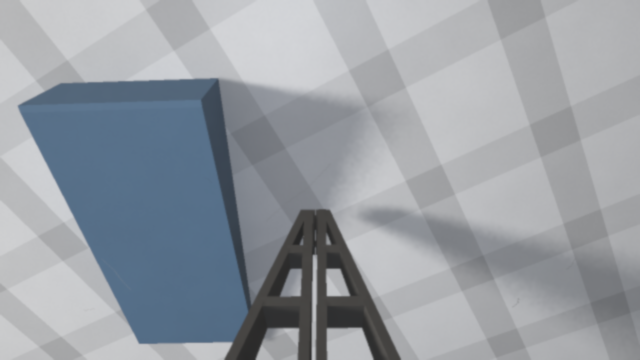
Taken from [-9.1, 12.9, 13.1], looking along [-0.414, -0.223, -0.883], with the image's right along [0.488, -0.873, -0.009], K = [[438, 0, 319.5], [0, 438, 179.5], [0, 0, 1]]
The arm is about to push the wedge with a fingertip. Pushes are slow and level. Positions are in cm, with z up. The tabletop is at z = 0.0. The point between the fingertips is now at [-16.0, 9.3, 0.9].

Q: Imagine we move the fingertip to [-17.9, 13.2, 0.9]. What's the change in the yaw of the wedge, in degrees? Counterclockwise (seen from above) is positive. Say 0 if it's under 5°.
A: 0
